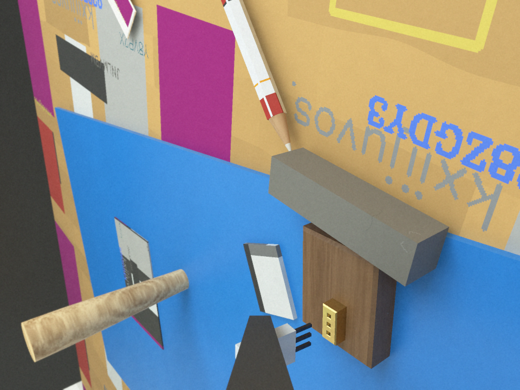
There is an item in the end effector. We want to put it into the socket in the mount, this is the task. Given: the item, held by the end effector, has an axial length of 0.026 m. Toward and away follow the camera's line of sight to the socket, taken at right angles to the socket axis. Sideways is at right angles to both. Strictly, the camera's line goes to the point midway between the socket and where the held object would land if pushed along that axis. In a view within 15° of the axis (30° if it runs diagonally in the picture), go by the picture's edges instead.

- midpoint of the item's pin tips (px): (310, 334)
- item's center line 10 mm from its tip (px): (284, 345)
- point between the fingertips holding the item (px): (259, 344)
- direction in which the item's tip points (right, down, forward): [0.84, -0.19, 0.51]
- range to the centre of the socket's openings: 16.5 cm
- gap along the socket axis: 8.2 mm
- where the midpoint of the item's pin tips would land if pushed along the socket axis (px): (328, 323)
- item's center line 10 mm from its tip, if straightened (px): (286, 347)

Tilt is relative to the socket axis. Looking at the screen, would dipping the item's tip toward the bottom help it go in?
No

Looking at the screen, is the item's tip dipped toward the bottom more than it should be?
Yes

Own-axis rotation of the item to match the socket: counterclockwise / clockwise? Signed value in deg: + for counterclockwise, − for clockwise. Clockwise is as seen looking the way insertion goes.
-1

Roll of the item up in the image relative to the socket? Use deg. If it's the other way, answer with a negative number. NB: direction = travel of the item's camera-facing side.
1
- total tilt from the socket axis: 6°
